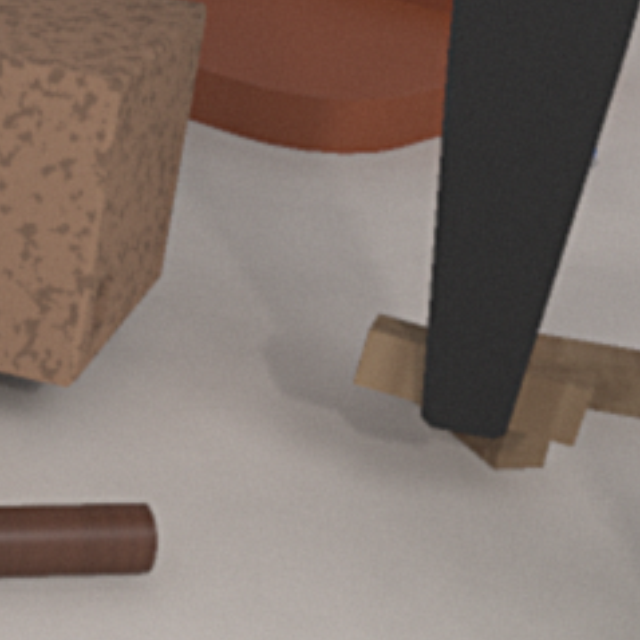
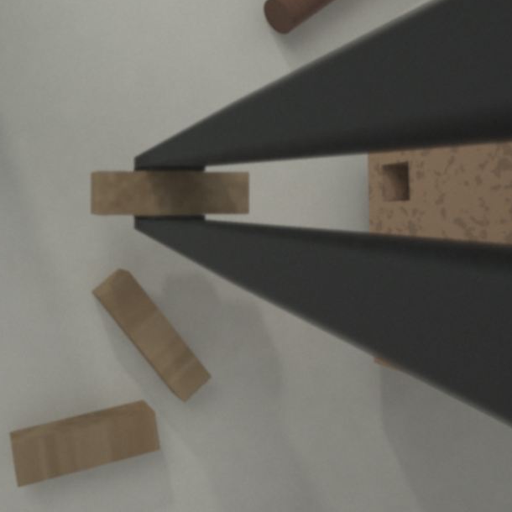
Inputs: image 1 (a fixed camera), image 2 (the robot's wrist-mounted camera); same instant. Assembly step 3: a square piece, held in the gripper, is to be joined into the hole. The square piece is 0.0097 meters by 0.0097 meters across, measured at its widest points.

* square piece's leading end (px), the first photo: [365, 348]
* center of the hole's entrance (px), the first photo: [101, 303]
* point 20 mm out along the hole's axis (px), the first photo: [215, 329]
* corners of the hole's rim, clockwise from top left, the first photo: [113, 267], [104, 320], [88, 339], [97, 285]
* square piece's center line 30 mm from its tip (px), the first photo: [551, 400]
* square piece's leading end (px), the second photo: [241, 192]
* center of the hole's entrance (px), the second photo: [395, 182]
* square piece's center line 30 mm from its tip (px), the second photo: [116, 193]
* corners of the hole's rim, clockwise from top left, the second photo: [381, 164], [408, 161], [409, 200], [383, 202]
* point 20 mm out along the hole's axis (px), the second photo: [327, 181]
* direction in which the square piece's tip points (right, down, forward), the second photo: [0.98, 0.00, 0.20]
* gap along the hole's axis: 44.2 mm
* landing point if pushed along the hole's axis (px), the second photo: [399, 192]
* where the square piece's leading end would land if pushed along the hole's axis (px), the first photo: [107, 290]
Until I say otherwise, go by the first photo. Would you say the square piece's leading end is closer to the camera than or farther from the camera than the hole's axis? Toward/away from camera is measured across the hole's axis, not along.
farther
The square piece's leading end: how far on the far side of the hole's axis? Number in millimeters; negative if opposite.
2.1
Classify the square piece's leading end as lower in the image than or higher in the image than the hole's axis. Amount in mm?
higher, 2.4 mm
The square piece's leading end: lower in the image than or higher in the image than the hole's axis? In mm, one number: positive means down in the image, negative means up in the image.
-2.4
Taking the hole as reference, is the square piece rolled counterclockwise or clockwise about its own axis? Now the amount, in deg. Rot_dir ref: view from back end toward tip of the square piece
clockwise, 3°
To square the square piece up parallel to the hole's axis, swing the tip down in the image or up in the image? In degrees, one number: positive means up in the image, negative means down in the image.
-3
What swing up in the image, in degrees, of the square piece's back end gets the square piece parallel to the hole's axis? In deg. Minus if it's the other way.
3
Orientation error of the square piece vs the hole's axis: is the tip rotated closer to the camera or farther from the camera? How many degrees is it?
closer, 1°
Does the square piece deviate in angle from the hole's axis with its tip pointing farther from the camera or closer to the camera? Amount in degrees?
closer, 1°
